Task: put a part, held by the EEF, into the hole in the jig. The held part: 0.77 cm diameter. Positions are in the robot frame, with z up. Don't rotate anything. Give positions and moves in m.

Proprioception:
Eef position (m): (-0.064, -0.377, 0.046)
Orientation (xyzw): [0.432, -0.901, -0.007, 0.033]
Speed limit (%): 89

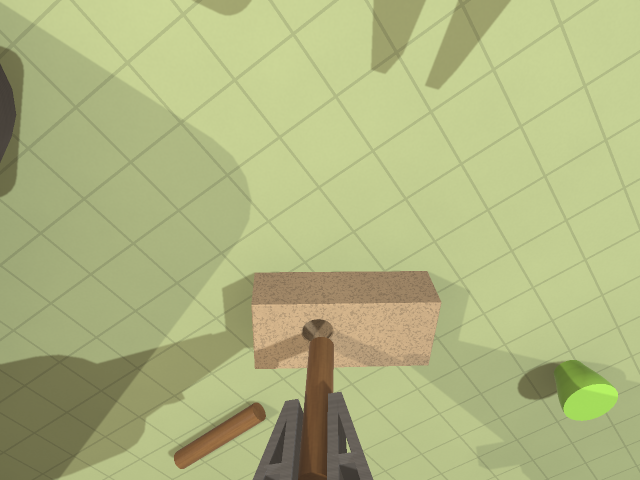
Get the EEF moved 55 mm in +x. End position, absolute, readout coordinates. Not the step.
(-0.009, -0.377, 0.046)
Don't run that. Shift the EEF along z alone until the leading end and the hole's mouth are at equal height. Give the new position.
(-0.064, -0.377, 0.041)
